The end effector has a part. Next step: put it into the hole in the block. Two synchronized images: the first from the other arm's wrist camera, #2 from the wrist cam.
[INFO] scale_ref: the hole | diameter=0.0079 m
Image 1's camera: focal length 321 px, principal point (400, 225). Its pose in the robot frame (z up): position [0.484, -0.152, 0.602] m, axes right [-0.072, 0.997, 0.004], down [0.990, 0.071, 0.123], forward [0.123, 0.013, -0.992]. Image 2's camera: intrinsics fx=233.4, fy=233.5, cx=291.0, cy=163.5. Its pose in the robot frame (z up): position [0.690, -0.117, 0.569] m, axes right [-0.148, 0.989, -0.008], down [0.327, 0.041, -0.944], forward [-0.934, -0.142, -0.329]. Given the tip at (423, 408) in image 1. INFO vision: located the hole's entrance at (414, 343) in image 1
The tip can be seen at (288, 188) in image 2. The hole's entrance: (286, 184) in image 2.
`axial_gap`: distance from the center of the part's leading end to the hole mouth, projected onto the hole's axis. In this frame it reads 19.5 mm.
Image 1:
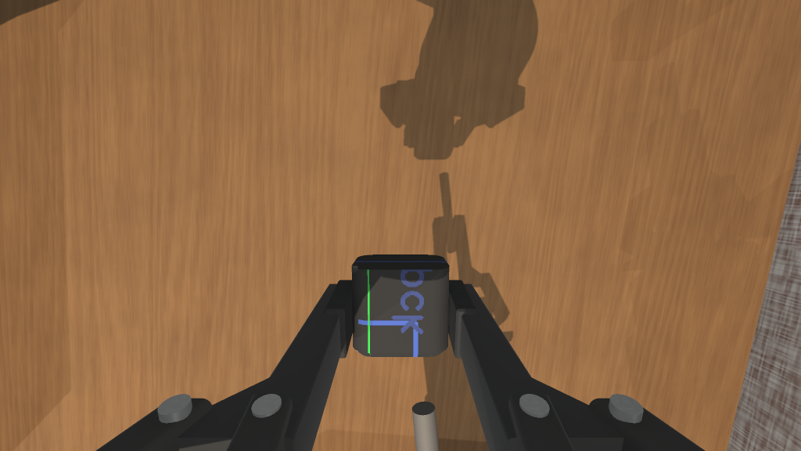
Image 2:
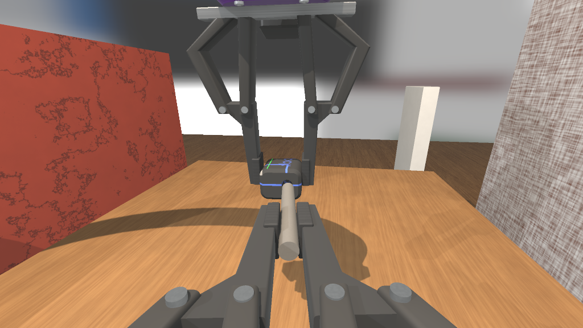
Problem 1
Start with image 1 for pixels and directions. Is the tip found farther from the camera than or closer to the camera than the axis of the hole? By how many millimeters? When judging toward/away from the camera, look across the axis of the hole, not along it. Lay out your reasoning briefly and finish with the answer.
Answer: Image 1: tip at (423, 408), hole at (414, 343)
Image 2: tip at (288, 188), hole at (286, 184)
Let g be the gap along the axis, d the offset away from image 1's camera, and s the offset to the right in image 1
s ≈ 3.0 mm
In image 1 it looks 20.0 mm out along the axis: 0.9 g - 0.43 d + 0.01 s = 20.0
In image 2 it looks 2.1 mm out along the axis: 0.4 g + 0.88 d - 0.27 s = 2.1
Solving: g = 19.5 mm, d = -5.6 mm
=> closer, 5.6 mm
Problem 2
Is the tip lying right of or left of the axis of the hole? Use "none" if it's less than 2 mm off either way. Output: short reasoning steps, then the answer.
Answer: Tip at (423, 408), hole at (414, 343)
Gap along the axis ≈ 19.5 mm
Pushed straight in, it lands at (423, 351)
Its miss has a component of 9.0 px right
Scale that way ≈ 3.01 px/mm
Offset = 9.0 / 3.01 = 3.0 mm
=> right
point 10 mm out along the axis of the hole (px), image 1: (414, 371)
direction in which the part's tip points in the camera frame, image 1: [-0.10, -1.00, -0.02]
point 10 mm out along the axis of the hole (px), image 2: (285, 190)
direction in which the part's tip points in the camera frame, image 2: [-0.02, -0.23, 0.97]
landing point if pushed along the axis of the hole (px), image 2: (290, 177)
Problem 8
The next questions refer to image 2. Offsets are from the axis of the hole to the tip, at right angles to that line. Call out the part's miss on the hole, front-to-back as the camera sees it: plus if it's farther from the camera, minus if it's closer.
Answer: -6.1 mm
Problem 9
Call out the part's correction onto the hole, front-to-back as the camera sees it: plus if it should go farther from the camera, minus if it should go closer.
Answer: +6.1 mm
